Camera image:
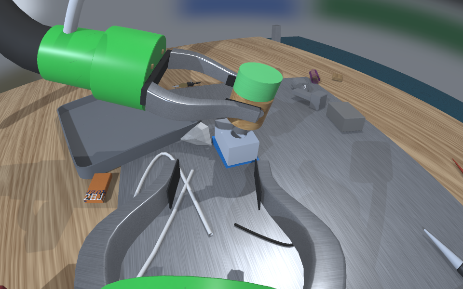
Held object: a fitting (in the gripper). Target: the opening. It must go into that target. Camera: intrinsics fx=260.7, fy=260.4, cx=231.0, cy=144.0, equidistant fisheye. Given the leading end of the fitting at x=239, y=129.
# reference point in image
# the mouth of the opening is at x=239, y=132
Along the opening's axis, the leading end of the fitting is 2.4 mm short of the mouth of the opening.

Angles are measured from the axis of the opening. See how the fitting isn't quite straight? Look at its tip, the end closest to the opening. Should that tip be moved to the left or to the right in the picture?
Right

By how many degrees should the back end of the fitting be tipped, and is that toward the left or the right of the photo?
12°, toward the left.

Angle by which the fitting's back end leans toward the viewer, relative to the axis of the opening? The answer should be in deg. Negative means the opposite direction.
3

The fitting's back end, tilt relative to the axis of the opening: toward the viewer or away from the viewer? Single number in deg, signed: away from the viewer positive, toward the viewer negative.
-3
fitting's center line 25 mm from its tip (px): x=246, y=111
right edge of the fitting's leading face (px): x=246, y=131
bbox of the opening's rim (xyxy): [231, 127, 247, 137]
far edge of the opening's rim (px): x=239, y=127
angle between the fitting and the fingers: 88°
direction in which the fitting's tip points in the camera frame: [-0.25, 0.66, 0.71]
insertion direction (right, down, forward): [-0.05, 0.73, 0.68]
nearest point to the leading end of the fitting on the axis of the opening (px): x=239, y=130
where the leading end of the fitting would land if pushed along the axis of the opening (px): x=239, y=131
